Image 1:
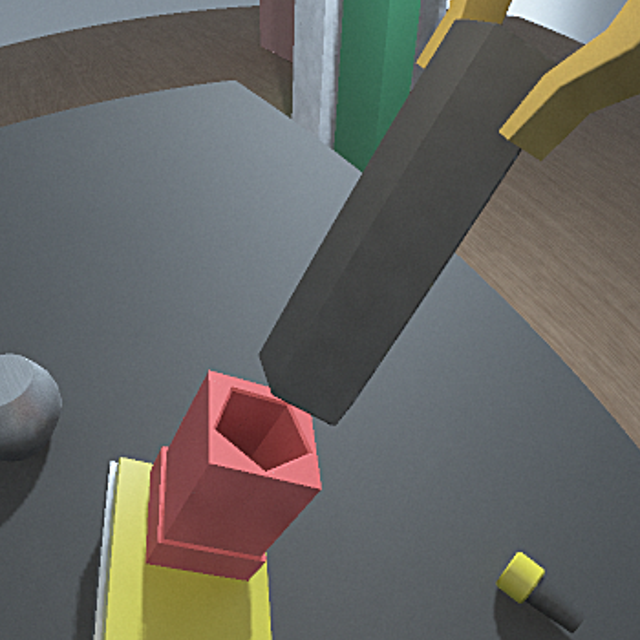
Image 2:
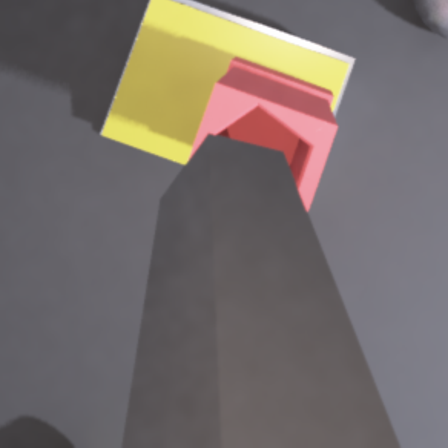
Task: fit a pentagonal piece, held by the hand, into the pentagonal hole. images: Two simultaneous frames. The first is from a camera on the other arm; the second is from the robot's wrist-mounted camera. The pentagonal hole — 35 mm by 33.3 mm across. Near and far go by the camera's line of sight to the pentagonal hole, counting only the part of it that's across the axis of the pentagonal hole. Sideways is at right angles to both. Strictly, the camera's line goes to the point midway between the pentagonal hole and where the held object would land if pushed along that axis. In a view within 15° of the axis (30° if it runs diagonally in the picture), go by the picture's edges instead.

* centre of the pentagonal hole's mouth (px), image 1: [263, 427]
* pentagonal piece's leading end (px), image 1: [303, 390]
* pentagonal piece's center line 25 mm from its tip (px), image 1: [344, 325]
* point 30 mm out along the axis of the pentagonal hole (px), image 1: [304, 368]
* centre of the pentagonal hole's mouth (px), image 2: [255, 163]
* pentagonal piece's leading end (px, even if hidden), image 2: [229, 191]
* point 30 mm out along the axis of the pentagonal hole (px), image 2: [246, 197]
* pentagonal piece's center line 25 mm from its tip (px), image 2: [235, 244]
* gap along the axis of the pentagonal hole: 25.7 mm
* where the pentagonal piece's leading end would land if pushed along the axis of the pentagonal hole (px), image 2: [239, 162]
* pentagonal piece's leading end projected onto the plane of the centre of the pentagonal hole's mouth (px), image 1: [268, 439]

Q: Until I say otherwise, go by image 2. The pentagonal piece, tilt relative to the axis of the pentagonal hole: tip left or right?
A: left

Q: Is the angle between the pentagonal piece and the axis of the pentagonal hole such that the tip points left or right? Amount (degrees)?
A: 12 deg left

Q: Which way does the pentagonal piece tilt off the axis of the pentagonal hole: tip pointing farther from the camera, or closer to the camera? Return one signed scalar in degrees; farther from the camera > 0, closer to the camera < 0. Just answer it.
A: -4

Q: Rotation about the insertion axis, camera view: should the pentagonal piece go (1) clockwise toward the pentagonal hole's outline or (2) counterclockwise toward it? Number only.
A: 1

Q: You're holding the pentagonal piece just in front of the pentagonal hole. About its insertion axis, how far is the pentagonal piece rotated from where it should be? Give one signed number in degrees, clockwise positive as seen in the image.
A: -20°

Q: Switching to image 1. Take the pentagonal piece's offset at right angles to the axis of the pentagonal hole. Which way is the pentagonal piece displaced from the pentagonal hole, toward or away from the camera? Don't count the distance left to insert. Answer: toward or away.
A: toward

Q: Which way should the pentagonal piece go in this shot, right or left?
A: It should go left.

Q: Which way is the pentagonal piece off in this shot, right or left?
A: It's off to the right.
